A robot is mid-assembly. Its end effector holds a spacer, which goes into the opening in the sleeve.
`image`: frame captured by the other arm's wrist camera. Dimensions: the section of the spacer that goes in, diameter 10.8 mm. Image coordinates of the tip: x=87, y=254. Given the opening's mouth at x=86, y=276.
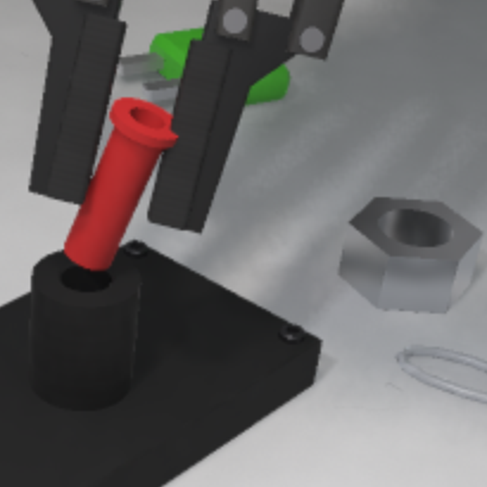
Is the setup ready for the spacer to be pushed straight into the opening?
No. Tilt the spacer's rear end 18° left, pivoting on its tip. Then push it straight in.
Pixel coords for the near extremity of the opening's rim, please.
x=85, y=290
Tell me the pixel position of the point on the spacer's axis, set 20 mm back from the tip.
x=121, y=176
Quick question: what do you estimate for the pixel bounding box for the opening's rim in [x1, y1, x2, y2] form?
[60, 262, 111, 290]
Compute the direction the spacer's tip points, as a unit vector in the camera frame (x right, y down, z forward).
[-0.34, 0.71, 0.61]
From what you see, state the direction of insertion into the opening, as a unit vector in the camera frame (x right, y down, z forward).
[-0.04, 0.78, 0.62]
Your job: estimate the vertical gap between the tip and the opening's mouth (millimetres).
5.6
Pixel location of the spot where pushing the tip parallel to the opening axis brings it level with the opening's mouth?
x=86, y=276
